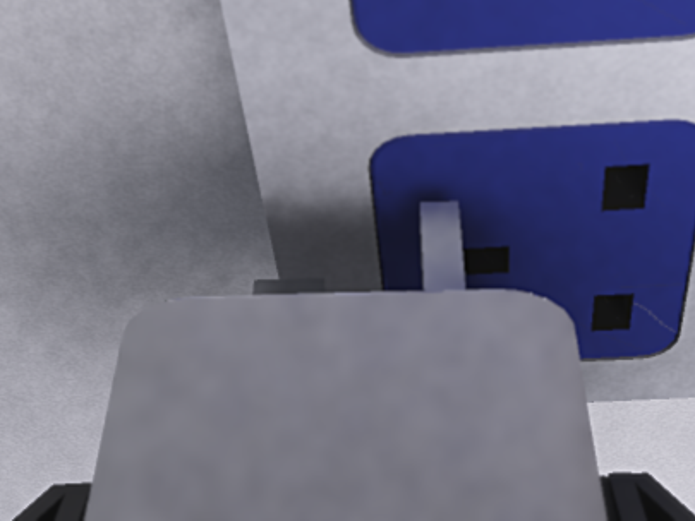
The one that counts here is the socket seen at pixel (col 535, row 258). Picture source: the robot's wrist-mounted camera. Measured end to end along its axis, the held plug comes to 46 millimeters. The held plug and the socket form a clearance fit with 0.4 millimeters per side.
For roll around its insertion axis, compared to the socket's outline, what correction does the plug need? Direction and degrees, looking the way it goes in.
Counterclockwise 2°

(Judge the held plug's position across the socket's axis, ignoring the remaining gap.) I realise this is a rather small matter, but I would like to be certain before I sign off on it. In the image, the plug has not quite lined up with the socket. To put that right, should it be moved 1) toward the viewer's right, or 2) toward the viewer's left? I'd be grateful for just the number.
1

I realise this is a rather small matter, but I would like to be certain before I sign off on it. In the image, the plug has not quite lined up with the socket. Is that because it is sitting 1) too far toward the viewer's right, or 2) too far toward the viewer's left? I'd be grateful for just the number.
2

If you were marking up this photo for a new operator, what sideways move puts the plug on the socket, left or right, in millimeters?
Right, 21.0 mm
